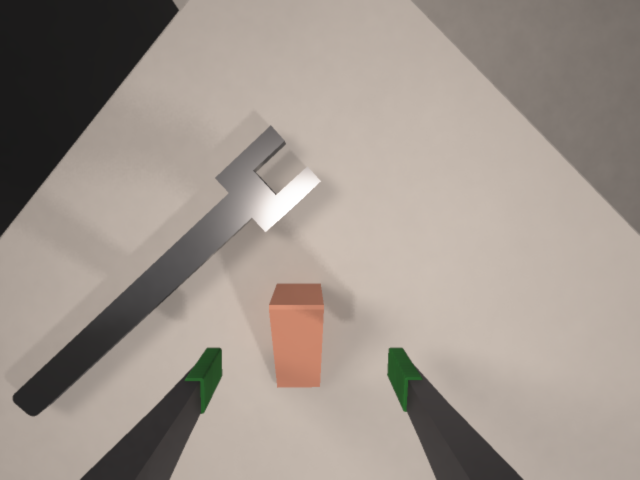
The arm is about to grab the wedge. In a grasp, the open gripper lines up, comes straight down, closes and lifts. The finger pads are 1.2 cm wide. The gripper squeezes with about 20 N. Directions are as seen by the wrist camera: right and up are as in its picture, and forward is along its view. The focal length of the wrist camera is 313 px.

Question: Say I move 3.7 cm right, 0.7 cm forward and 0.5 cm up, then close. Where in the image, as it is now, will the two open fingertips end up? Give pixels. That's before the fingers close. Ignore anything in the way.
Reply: [299, 347] and [455, 347]

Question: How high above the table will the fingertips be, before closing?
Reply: 1.7 cm

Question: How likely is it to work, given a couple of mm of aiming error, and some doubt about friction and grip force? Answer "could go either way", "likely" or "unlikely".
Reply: unlikely
